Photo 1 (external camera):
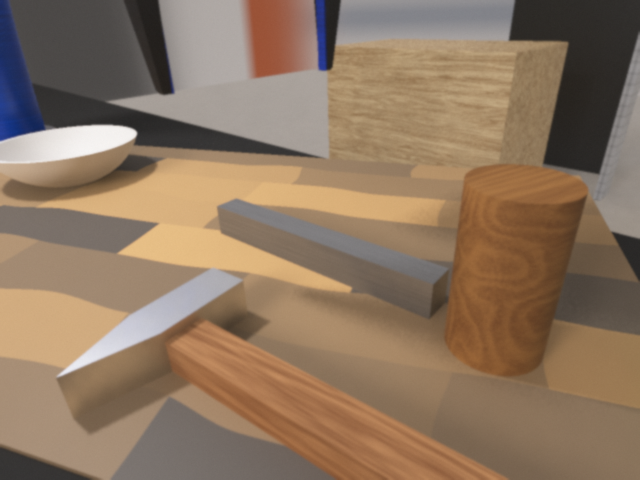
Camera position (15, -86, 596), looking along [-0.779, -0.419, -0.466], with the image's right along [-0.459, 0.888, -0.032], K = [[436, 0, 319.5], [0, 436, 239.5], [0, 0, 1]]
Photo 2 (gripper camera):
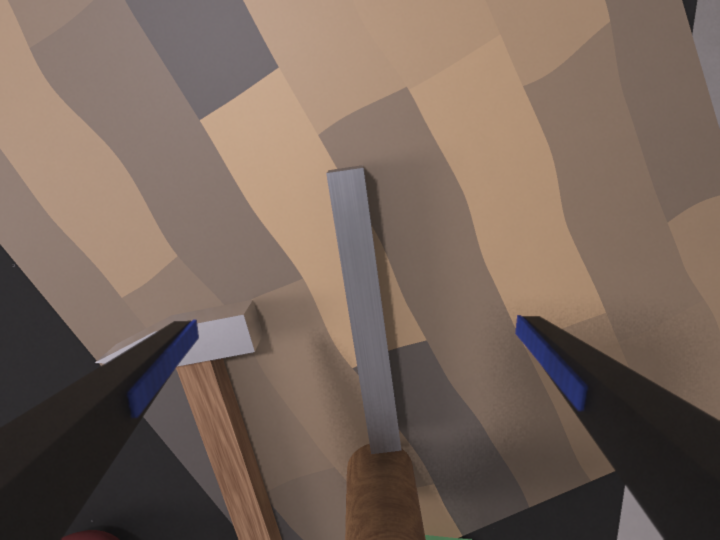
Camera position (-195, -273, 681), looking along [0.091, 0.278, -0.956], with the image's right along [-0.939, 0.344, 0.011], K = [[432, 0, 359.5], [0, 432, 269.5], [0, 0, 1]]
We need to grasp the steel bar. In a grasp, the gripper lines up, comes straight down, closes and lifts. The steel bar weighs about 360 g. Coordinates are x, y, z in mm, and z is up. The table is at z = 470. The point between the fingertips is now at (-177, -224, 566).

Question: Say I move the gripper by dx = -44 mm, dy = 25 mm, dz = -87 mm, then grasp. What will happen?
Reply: A finger hits the steel bar on the way in.

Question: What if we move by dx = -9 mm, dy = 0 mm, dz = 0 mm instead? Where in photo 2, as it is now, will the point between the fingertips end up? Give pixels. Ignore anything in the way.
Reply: (385, 316)

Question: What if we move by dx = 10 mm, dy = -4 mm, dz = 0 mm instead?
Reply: (319, 326)
